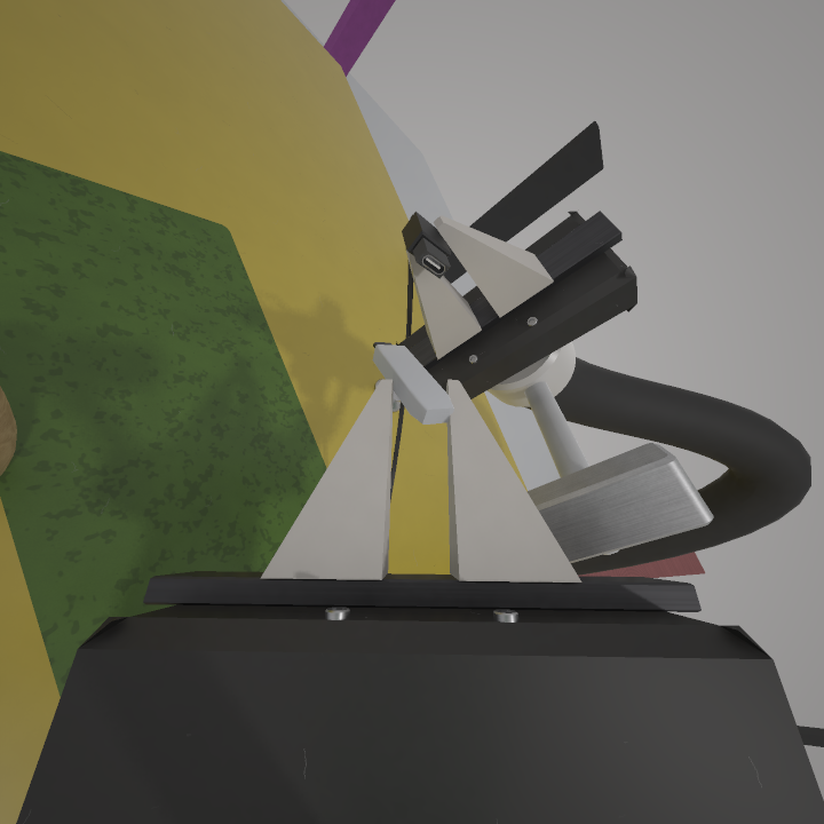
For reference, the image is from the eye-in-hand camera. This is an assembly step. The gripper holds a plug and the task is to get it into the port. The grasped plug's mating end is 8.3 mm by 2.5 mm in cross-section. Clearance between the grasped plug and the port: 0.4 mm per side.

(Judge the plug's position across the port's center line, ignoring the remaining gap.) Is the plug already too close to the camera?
No
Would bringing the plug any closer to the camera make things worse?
No
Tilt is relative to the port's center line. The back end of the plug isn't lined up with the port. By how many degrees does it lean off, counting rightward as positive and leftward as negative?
+19°
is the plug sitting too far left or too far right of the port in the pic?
too far left
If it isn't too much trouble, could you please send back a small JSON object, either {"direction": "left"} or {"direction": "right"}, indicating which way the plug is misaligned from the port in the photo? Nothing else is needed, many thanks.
{"direction": "left"}
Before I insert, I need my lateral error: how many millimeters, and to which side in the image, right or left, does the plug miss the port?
25.6 mm, left
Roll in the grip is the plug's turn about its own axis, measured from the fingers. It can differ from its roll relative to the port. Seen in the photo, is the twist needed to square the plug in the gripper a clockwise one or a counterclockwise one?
It's a counterclockwise twist.
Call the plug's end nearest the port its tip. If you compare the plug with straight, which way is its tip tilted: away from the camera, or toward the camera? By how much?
Away from the camera, 10 degrees
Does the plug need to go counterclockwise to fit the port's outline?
No
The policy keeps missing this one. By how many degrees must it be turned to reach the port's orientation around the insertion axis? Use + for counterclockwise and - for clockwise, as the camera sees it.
-19°
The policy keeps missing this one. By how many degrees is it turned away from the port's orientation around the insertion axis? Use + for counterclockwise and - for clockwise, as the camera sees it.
19°
